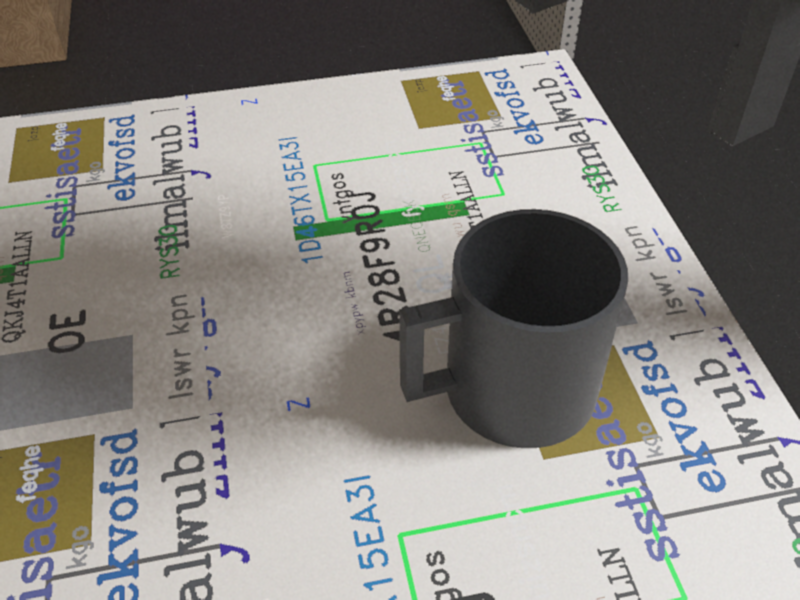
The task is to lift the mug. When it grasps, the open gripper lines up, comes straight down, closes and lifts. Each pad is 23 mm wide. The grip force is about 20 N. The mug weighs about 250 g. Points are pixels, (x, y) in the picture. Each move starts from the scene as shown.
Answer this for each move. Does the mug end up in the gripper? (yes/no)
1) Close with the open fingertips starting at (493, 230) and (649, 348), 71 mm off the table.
yes
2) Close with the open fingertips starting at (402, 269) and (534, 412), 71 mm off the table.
yes
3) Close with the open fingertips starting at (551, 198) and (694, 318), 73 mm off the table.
no
